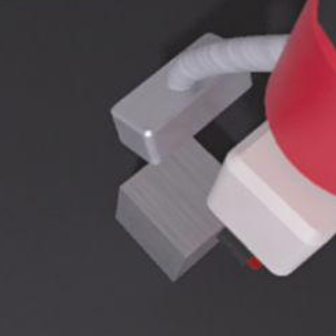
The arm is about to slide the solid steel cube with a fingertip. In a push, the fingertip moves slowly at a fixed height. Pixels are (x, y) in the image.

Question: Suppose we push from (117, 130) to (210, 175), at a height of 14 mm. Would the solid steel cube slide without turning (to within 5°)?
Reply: No
